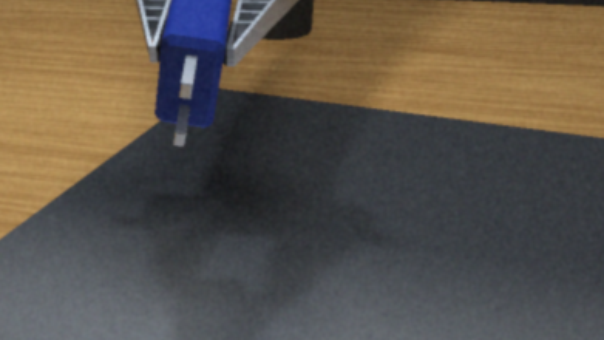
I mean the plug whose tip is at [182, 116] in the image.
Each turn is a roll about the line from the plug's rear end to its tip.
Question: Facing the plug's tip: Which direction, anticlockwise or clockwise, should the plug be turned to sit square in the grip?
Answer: Anticlockwise
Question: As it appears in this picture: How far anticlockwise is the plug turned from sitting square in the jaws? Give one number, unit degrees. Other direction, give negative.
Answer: -9.1
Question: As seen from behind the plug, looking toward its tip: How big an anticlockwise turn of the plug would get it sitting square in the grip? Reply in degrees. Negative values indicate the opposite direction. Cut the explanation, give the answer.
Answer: -9.1
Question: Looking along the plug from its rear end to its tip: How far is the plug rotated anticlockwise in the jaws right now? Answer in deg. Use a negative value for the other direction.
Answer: 9.1
